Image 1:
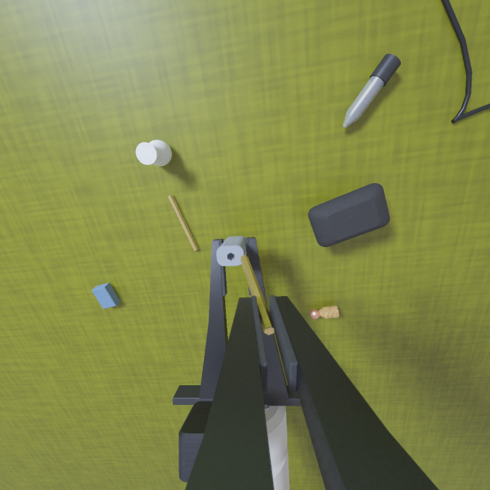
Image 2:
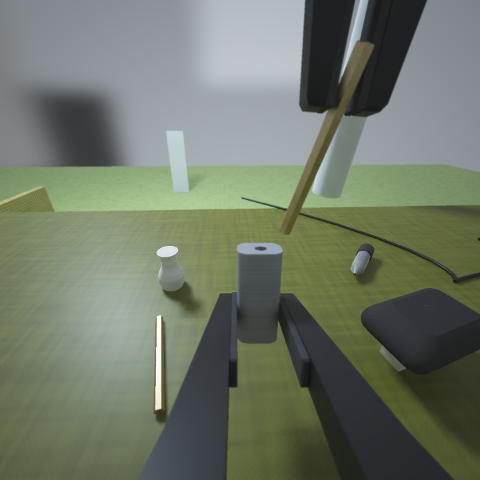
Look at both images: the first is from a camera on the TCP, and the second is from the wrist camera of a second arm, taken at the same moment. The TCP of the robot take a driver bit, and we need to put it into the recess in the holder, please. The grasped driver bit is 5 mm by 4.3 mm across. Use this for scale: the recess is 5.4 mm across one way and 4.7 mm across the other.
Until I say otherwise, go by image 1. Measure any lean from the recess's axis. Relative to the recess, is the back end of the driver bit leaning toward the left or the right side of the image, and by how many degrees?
Toward the right side, 14 degrees

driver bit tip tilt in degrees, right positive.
-14

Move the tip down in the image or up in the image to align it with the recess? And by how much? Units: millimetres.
0.9 mm down

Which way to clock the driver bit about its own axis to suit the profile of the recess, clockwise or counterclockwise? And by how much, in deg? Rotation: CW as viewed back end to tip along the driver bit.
Hard to tell from this view: probably between 3° counterclockwise and 35° counterclockwise. A closer look or another angle would help.

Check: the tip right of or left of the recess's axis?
right

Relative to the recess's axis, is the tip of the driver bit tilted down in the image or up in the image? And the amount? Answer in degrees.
17° up

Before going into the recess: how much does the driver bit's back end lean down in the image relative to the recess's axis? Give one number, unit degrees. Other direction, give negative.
17

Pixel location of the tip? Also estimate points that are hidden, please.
[244, 258]

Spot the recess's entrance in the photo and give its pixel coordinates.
[230, 256]

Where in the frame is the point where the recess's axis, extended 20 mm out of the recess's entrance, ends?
[226, 265]

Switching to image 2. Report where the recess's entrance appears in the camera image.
[260, 248]

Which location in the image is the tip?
[284, 231]

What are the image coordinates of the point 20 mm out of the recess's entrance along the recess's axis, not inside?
[262, 197]

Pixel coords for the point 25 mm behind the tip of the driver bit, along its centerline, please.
[311, 169]

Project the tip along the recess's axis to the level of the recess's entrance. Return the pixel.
[283, 248]

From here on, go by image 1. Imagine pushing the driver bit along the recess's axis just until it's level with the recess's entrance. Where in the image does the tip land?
[244, 255]

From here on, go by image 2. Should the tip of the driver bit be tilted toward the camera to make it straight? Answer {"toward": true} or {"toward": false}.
{"toward": true}

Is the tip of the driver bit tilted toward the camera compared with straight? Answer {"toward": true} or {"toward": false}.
{"toward": false}
